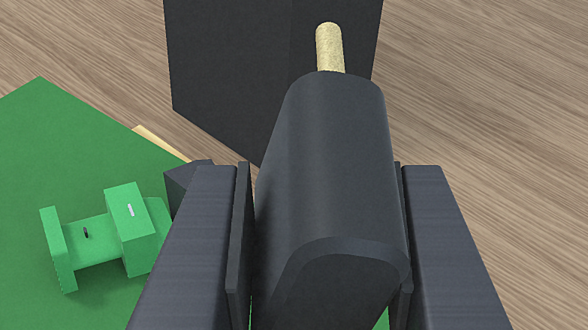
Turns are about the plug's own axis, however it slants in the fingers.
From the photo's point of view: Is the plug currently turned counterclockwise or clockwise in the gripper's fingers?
Clockwise
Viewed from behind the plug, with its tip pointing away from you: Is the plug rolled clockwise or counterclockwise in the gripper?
Clockwise
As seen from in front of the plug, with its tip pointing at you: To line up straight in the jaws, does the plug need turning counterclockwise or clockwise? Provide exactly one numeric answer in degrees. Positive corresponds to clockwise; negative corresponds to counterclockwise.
17
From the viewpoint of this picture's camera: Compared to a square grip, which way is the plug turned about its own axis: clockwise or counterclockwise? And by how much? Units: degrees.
Clockwise, 17°
